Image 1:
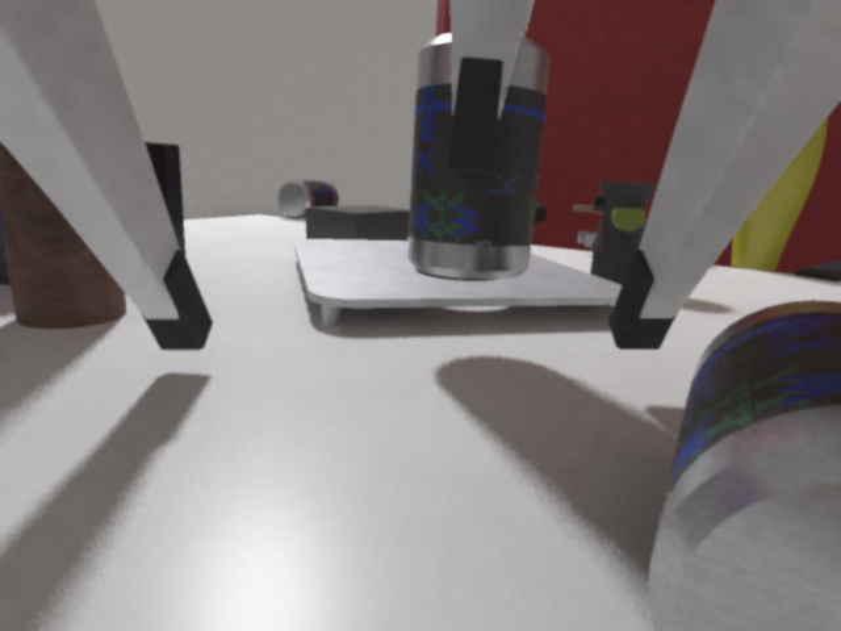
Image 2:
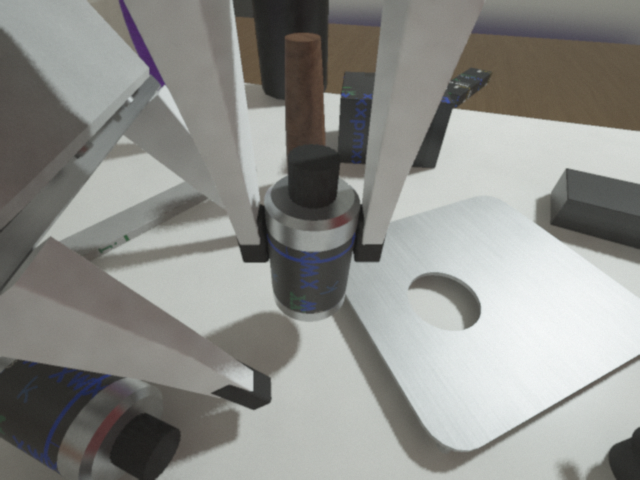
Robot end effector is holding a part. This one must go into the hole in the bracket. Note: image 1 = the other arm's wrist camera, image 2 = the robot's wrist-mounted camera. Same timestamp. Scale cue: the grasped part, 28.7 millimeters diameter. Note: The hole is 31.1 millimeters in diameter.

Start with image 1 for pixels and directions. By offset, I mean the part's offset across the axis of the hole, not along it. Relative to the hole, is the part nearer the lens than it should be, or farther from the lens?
Nearer

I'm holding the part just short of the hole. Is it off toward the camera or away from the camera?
It's off toward the camera.

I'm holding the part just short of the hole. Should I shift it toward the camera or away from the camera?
I should shift it away from the camera.

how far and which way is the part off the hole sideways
2.0 mm right

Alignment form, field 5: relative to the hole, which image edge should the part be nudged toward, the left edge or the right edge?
Left edge

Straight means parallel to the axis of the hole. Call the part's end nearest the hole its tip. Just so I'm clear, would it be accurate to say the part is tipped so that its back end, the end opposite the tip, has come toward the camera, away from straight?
No
